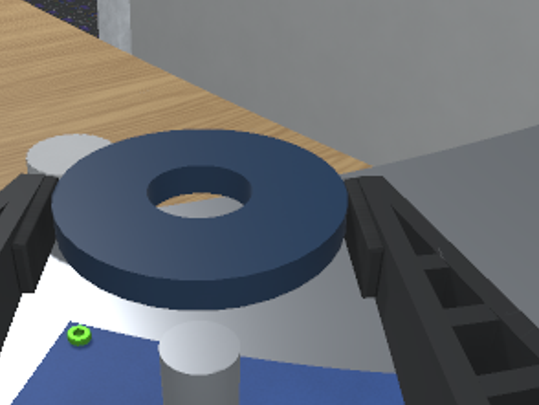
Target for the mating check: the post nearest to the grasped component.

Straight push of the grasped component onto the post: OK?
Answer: Yes. It's lined up and straight, so slide it straight on.
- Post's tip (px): (199,346)
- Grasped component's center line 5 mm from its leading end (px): (199,192)
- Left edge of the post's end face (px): (158,346)
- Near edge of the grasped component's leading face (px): (202,312)
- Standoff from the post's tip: 28.7 mm
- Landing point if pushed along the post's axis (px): (202,345)
